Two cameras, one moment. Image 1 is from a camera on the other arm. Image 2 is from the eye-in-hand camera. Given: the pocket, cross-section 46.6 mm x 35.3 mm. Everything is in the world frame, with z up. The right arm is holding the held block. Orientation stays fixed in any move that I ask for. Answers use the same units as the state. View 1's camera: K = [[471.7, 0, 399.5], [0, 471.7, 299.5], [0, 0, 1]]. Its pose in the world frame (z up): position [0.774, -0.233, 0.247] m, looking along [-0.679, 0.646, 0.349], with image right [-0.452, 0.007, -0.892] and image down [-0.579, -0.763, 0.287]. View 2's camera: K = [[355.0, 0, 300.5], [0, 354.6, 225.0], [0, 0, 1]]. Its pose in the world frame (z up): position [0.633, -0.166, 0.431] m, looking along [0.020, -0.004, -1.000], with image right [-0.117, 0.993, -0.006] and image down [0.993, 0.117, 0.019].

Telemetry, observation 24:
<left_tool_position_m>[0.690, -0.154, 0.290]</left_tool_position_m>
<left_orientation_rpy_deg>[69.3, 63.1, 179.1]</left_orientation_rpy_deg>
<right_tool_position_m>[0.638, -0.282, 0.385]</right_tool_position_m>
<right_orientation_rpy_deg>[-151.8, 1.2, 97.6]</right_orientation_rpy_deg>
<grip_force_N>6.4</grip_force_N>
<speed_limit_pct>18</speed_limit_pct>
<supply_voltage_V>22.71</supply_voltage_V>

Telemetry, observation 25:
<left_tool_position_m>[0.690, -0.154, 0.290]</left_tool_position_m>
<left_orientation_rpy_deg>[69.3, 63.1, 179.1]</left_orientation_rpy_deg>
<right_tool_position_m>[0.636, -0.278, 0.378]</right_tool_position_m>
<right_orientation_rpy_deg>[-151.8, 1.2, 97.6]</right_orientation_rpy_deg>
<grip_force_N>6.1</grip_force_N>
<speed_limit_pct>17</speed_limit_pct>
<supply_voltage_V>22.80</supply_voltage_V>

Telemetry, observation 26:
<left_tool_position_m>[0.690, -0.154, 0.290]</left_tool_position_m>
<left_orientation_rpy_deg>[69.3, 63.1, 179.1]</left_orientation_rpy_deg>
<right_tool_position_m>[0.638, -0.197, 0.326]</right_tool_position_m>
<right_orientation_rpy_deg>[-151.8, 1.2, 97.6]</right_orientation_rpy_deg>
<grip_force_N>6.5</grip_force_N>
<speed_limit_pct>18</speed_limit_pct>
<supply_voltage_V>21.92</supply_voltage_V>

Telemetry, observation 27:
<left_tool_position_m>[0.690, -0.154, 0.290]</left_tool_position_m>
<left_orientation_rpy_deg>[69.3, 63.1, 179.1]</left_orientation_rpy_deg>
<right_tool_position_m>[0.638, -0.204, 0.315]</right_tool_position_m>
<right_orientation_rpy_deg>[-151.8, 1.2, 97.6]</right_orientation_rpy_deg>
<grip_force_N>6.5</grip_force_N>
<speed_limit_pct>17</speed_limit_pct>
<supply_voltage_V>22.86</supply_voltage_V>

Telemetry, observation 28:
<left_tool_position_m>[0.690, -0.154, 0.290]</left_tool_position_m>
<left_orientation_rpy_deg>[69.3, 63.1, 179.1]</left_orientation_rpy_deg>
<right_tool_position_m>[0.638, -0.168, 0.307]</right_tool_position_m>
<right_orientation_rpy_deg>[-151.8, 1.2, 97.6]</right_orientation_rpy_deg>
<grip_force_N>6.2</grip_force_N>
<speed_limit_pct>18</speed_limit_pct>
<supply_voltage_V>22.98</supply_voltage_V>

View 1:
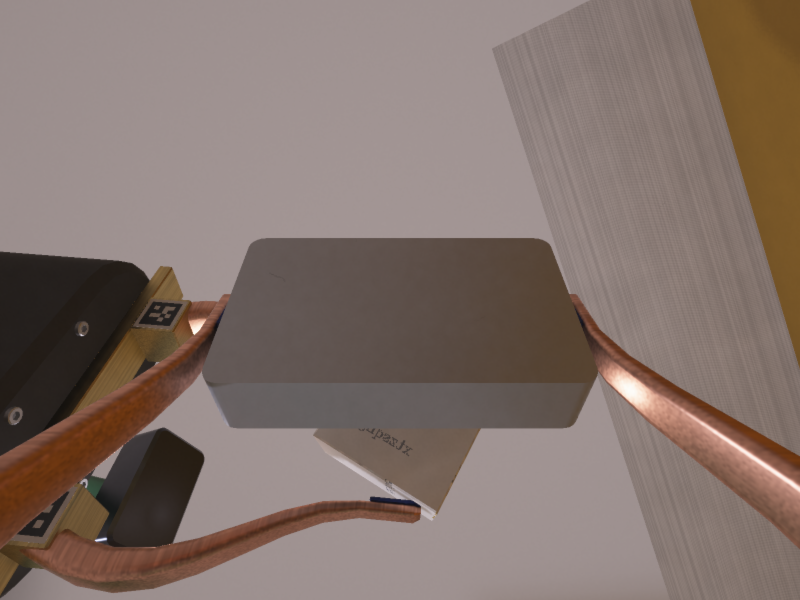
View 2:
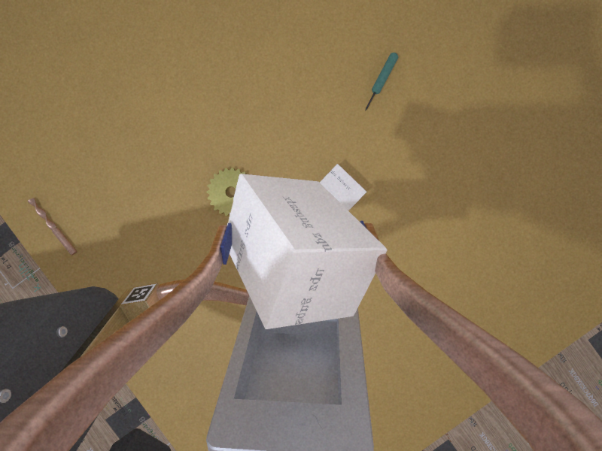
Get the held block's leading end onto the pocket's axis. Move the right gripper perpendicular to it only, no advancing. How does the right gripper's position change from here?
[0.001, 0.003, 0.002]

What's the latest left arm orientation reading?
[69.3, 63.1, 179.1]

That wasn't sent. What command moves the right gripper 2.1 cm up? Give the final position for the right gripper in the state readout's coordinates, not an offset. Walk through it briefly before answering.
Now at [0.638, -0.168, 0.307]
Move by [0.000, 0.000, 0.021]
x: 0.638 + 0.000 = 0.638
y: -0.168 + 0.000 = -0.168
z: 0.307 + 0.021 = 0.328
So: [0.638, -0.168, 0.328]
